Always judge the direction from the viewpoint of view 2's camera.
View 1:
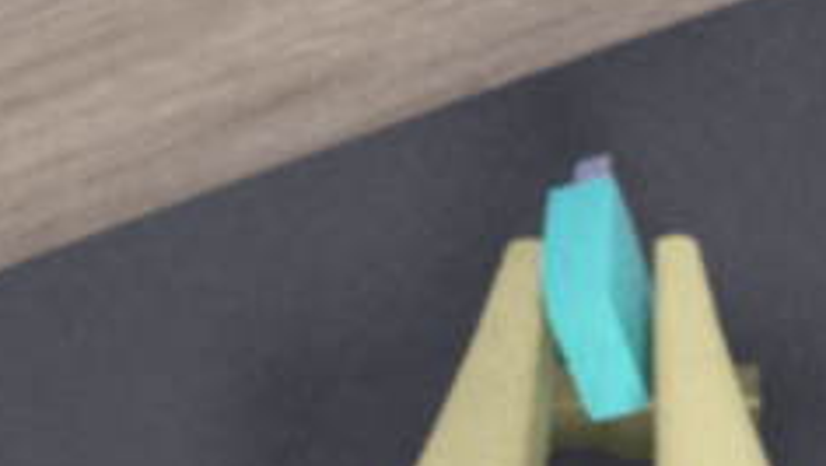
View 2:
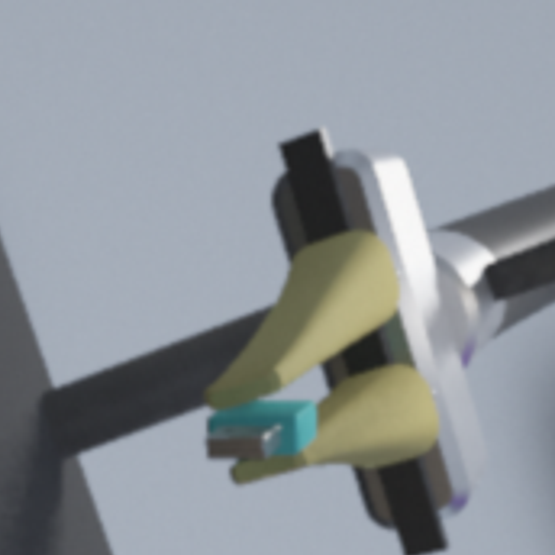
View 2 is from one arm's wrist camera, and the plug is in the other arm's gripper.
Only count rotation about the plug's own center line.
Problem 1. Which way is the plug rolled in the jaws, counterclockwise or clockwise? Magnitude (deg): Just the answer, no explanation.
Clockwise, 15 degrees
